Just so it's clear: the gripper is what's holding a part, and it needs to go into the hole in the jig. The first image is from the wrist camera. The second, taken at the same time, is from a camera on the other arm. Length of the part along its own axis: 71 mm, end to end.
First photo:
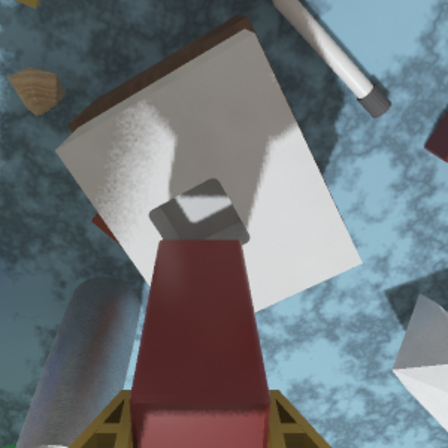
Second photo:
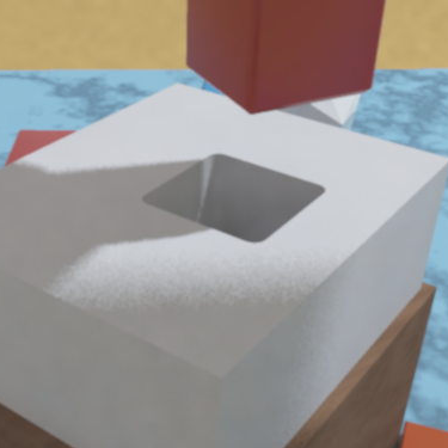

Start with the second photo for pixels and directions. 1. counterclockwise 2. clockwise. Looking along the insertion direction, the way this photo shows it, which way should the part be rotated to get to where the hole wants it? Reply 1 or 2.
1

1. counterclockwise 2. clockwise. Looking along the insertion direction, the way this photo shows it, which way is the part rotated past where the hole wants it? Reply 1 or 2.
2

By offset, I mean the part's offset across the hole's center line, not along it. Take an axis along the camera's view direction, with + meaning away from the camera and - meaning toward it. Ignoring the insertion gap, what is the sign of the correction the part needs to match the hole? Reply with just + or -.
-

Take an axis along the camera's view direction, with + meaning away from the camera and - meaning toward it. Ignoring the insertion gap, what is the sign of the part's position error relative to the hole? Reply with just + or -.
+

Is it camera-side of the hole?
No.

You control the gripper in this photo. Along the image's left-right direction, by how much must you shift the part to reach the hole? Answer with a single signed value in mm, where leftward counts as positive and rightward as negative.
+6.2 mm
